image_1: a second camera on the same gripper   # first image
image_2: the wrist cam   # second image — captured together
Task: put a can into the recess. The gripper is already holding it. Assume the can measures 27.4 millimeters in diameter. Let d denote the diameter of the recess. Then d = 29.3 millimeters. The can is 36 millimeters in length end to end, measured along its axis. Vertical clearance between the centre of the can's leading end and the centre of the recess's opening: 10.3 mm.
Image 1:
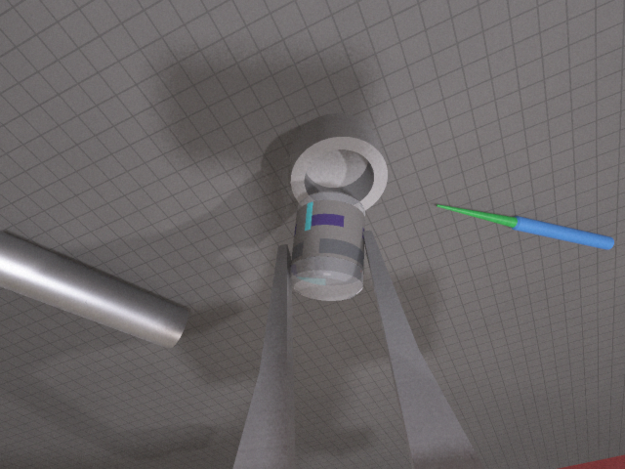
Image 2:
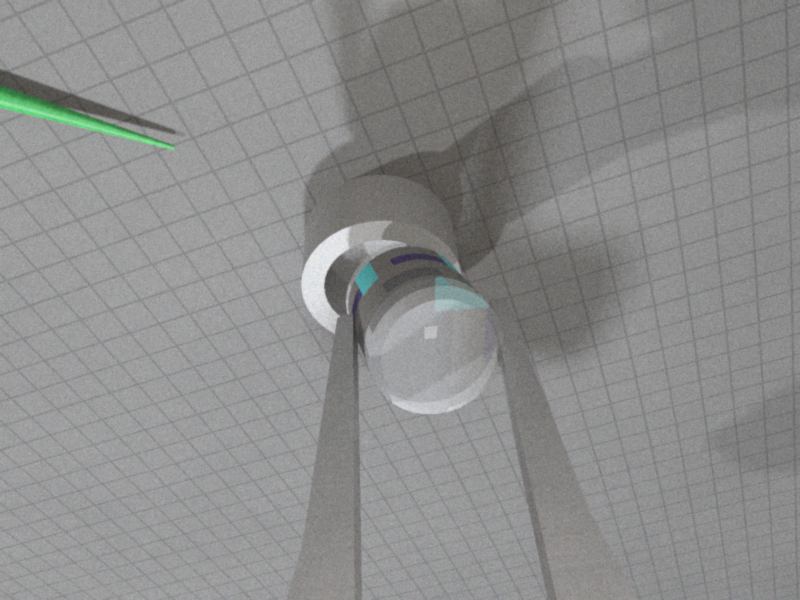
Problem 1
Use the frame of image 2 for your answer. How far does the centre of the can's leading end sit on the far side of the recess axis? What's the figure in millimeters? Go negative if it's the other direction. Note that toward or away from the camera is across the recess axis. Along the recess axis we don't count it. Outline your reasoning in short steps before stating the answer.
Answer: Image 2: leading end at (402, 295), recess at (382, 286)
Image 1: leading end at (331, 207), recess at (339, 180)
Let g be the gap along the axis, d the offset away from image 2's camera, and s the offset to the right in image 2
s ≈ 4.8 mm
In image 2 it looks 2.4 mm out along the axis: 0.64 g + 0.77 d - 0.01 s = 2.4
In image 1 it looks 9.9 mm out along the axis: 0.56 g - 0.83 d - 0.05 s = 9.9
Solving: g = 10.2 mm, d = -5.3 mm
Answer: -5.3
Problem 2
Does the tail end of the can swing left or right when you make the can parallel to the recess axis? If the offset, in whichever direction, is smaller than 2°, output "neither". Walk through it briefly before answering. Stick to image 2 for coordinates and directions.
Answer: Leading end at (402, 295)
30 mm back along its center line: (432, 344)
If it were straight, that would be at (409, 389)
The difference has a component of 25.2 px right
At about 4.88 px/mm, that's 25.2 / 4.88 = 5.2 mm
Its tail end leans asin(5.2 / 30) = 10° that way, so its leading end points left
Answer: Left
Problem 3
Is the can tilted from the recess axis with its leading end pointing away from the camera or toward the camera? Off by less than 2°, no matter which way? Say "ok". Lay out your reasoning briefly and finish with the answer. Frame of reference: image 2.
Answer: Leading end at (402, 295)
30 mm back along its center line: (432, 344)
If it were straight, that would be at (409, 389)
The difference has a component of 35.0 px toward the camera
At about 3.41 px/mm, that's 35.0 / 3.41 = 10.3 mm
Its tail end leans asin(10.3 / 30) = 20° that way, so its leading end points away from the camera
Answer: Away
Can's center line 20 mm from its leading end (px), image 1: (328, 251)
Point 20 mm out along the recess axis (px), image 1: (344, 209)
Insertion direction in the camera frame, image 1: [-0.05, -0.65, 0.76]
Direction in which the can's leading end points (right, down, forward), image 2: [-0.20, -0.33, 0.92]
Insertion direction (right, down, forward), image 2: [-0.05, -0.65, 0.76]
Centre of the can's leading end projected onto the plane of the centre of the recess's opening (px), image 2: (399, 269)
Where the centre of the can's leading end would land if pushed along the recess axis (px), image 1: (329, 192)
